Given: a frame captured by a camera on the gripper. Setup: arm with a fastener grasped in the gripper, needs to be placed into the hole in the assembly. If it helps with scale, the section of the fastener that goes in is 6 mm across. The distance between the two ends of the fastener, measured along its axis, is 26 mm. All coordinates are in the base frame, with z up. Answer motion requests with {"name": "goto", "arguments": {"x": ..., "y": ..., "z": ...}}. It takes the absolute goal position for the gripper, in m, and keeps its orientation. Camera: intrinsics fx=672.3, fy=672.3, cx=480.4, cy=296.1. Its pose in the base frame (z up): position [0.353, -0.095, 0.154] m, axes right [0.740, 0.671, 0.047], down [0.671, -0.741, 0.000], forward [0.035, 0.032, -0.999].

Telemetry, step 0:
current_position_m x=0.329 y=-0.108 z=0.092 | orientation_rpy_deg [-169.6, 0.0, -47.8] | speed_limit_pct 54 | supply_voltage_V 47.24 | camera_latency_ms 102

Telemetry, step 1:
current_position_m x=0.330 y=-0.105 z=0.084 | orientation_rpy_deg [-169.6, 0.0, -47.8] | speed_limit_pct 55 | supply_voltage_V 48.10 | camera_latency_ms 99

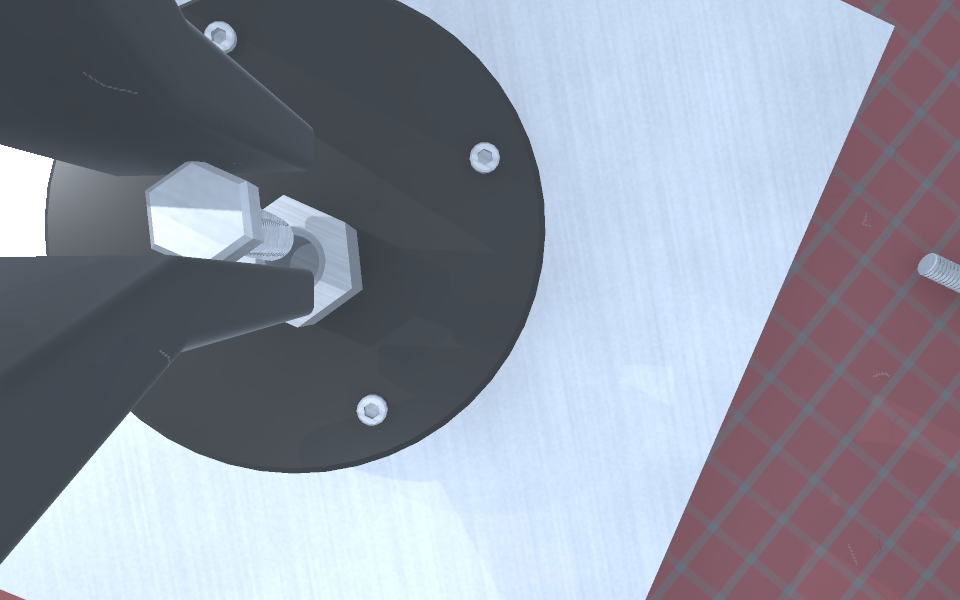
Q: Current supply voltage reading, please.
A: 48.10 V
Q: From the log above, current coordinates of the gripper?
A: x=0.330 y=-0.105 z=0.084
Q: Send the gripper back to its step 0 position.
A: {"name": "goto", "arguments": {"x": 0.329, "y": -0.108, "z": 0.092}}
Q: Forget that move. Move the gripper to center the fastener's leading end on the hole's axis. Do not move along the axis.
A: {"name": "goto", "arguments": {"x": 0.333, "y": -0.106, "z": 0.084}}
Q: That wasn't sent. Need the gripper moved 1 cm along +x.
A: {"name": "goto", "arguments": {"x": 0.340, "y": -0.105, "z": 0.084}}
